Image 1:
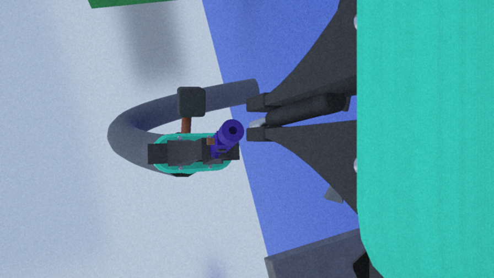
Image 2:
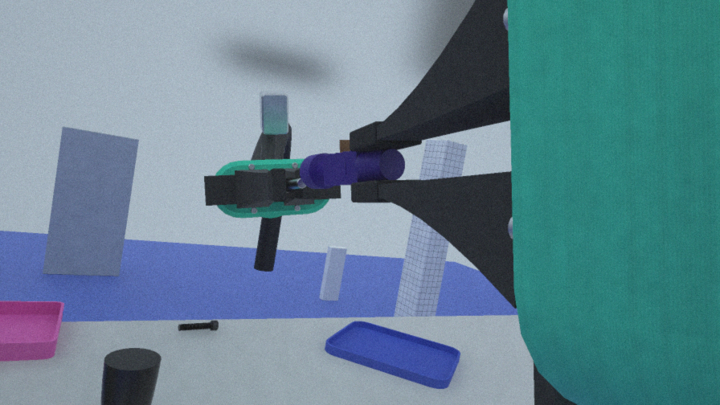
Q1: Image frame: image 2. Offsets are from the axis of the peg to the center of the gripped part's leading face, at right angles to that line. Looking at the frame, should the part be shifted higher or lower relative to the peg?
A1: Lower
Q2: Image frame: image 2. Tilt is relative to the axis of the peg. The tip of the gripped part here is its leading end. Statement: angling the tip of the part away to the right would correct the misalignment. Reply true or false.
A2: true
